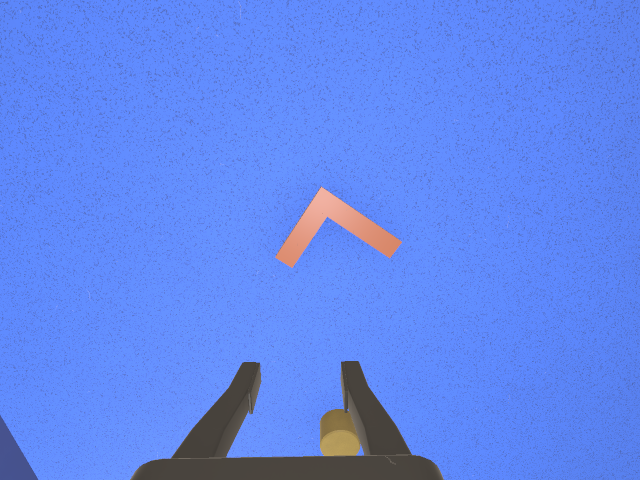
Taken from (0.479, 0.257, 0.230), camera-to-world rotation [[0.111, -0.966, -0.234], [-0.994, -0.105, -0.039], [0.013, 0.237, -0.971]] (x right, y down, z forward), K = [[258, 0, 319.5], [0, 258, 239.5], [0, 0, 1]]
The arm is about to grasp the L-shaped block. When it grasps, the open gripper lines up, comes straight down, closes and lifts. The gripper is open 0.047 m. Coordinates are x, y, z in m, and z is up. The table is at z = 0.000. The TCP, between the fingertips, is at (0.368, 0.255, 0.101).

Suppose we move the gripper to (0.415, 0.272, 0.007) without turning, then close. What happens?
It's held firmly, and lifts cleanly.
